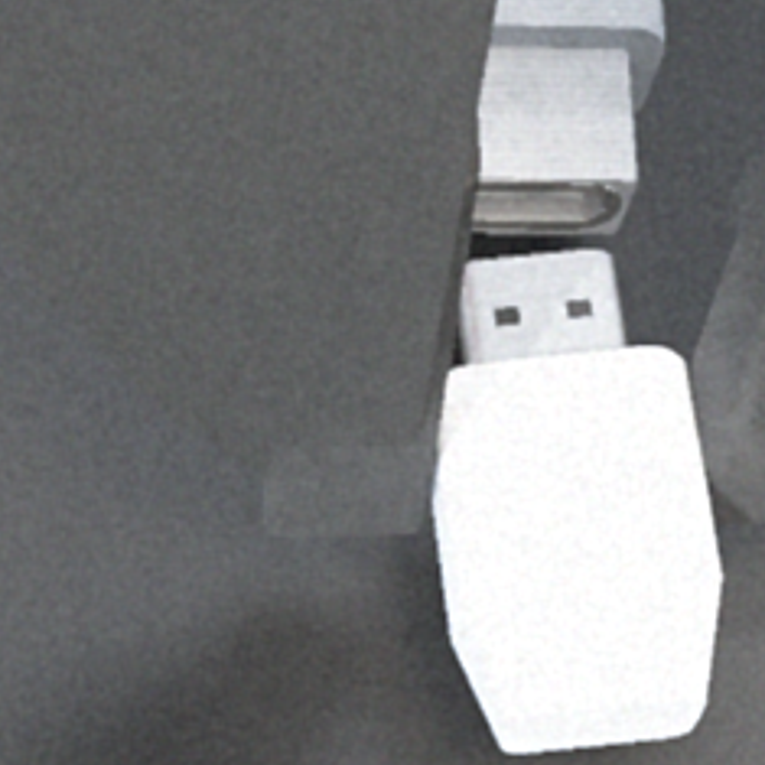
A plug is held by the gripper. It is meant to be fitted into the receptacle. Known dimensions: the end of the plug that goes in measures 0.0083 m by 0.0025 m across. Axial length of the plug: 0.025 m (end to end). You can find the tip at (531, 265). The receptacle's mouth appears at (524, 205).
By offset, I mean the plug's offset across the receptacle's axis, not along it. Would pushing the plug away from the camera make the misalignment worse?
No
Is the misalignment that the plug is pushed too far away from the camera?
No
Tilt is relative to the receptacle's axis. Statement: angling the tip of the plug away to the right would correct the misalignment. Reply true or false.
true
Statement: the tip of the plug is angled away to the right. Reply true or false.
false
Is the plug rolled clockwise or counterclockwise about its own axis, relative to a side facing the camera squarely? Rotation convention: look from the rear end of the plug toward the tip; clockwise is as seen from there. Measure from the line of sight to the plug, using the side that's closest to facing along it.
Clockwise
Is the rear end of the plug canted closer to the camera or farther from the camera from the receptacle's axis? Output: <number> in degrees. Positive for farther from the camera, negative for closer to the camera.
1
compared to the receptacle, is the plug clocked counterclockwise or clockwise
counterclockwise
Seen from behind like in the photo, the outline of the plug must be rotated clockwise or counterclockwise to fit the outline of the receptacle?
clockwise
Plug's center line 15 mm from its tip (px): (572, 536)
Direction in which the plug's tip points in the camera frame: [-0.10, -0.96, 0.26]
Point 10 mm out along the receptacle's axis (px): (534, 372)
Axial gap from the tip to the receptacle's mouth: 7 mm
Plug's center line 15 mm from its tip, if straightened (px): (548, 538)
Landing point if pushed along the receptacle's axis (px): (523, 138)
